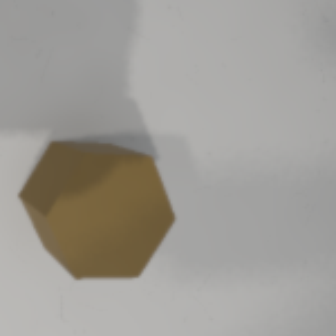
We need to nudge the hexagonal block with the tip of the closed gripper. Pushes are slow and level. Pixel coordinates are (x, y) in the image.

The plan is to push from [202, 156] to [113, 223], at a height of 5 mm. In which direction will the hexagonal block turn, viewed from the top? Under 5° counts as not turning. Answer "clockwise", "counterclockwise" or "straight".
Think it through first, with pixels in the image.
In the image, it goes mostly left.
The center of mass is at [94, 206]. Projected to the push's height, it's at [81, 198].
The push's line passes below the center of mass.
Pushing left, below the center of mass, turns it clockwise.
Answer: clockwise
